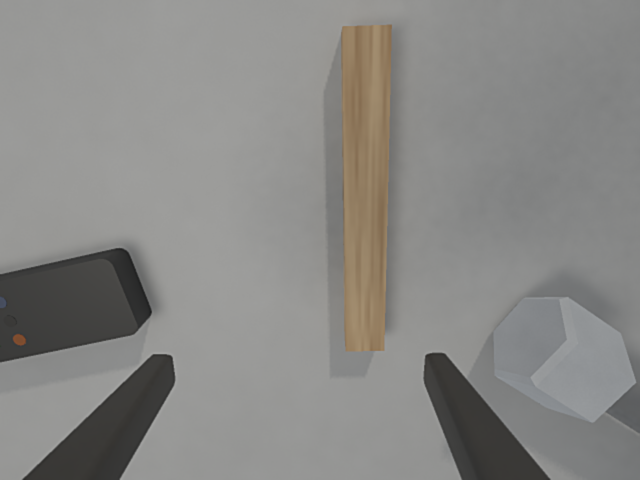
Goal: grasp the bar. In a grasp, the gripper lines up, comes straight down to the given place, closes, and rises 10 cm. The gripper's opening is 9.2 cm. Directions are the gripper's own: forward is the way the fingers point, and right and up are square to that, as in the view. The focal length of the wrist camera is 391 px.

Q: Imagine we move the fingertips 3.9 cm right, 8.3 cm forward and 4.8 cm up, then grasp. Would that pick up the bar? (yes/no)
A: yes
